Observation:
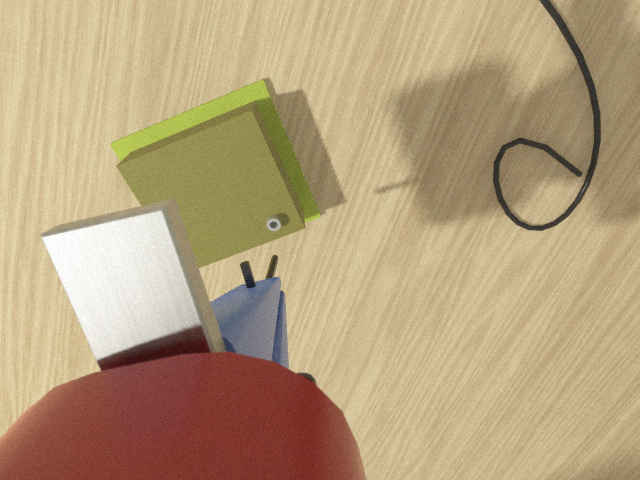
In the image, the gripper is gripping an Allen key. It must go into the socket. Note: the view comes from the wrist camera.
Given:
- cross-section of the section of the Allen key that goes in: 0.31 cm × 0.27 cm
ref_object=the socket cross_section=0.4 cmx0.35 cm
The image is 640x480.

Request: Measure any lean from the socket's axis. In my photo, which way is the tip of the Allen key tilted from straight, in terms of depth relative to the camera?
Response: Away from the camera

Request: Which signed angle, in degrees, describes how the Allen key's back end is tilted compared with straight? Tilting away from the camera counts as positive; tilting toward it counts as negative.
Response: -9°

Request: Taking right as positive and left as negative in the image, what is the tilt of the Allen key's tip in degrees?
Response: 5°

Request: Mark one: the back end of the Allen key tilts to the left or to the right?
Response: left

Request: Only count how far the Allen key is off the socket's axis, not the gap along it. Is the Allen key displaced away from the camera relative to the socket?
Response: Yes

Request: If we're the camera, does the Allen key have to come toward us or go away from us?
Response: toward us

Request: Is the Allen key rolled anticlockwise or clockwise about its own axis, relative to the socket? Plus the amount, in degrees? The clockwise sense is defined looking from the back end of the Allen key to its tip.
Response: Can't tell exactly from this view: somewhere between 29 deg clockwise and 12 deg anticlockwise. I'd look again from closer, or from another side.
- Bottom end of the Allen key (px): (275, 257)
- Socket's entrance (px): (273, 224)
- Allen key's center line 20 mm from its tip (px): (270, 275)
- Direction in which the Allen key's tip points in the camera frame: [0.00, -0.31, 0.95]
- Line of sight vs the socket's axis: 26 deg
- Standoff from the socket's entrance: 27 mm
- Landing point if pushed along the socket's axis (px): (276, 229)
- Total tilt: 10 deg
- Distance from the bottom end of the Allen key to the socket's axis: 3 mm
